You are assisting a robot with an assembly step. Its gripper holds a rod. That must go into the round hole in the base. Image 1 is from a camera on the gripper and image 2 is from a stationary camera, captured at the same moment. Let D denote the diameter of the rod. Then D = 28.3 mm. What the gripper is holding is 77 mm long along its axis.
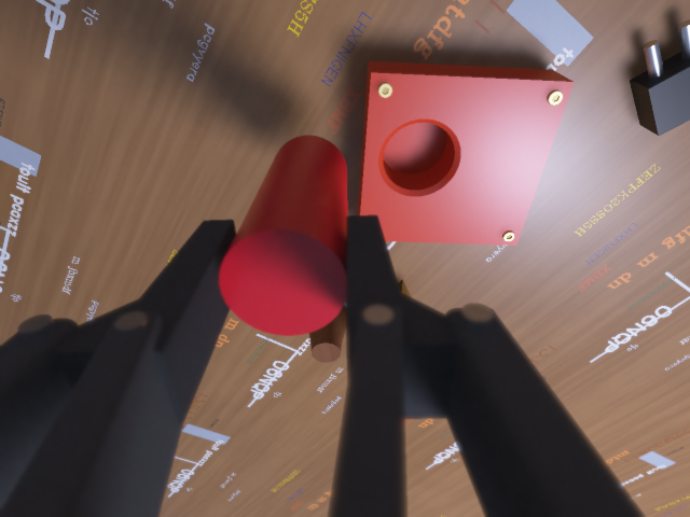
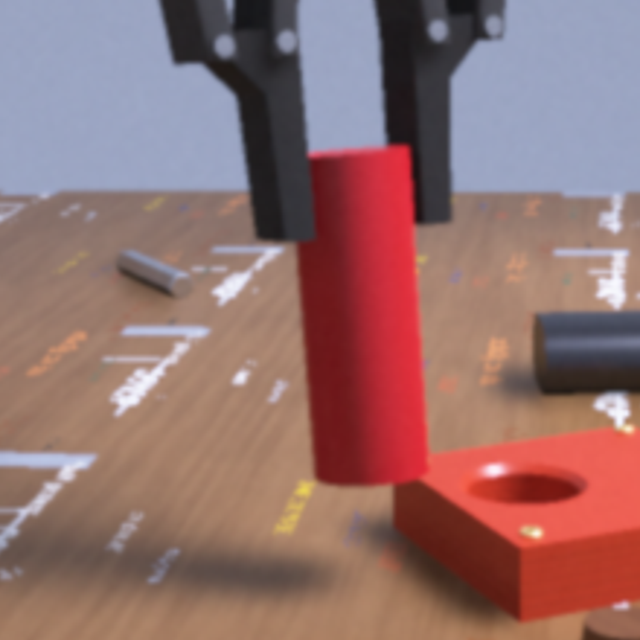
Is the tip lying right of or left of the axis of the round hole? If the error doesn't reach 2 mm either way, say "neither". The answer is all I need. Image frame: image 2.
Left

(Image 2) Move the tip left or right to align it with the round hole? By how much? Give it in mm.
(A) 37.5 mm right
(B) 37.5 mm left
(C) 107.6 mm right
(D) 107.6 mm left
A

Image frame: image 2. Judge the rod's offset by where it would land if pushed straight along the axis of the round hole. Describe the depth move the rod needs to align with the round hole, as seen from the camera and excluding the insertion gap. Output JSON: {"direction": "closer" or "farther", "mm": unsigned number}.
{"direction": "farther", "mm": 21.3}

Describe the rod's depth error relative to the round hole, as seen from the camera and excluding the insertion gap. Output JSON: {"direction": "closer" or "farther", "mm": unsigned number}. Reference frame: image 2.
{"direction": "closer", "mm": 21.3}

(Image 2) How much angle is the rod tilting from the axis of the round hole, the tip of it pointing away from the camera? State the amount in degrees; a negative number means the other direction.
-5

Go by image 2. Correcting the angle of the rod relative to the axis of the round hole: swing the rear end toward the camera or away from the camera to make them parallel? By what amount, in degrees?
Toward, 5 degrees
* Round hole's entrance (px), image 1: (419, 160)
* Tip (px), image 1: (310, 172)
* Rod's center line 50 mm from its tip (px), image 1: (296, 231)
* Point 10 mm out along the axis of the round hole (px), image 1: (423, 170)
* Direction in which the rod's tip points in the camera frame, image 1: [0.00, -0.50, 0.86]
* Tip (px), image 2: (371, 472)
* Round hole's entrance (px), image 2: (523, 483)
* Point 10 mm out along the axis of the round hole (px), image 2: (523, 446)
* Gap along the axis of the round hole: 9.9 mm
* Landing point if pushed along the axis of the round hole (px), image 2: (372, 511)
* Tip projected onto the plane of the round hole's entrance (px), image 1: (311, 162)
